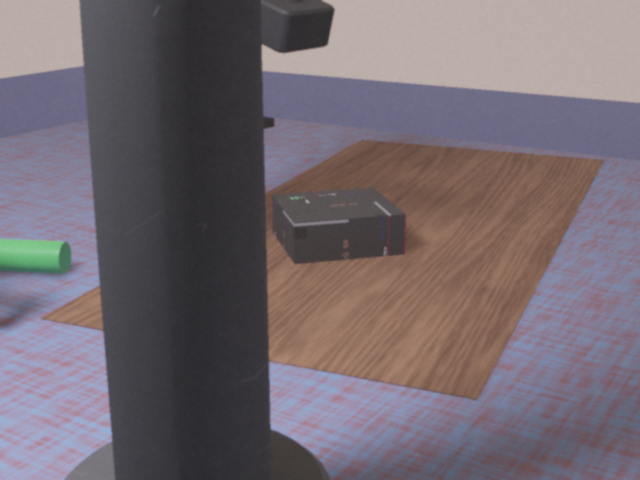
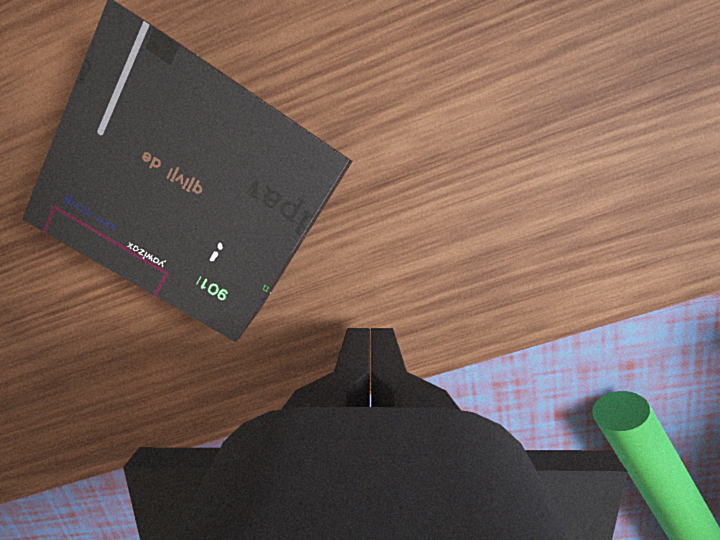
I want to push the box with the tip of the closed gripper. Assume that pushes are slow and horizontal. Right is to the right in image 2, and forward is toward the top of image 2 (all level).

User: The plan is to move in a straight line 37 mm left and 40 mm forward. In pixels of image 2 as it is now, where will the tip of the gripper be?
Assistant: [252, 242]

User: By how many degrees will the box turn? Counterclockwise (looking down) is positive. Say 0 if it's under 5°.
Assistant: 0

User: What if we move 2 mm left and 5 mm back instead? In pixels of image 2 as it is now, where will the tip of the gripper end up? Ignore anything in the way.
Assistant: [364, 371]

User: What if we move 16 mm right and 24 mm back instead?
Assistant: [414, 418]

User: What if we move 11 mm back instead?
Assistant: [370, 385]

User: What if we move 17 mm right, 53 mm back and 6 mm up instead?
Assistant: [416, 496]

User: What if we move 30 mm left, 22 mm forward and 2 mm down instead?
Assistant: [281, 294]
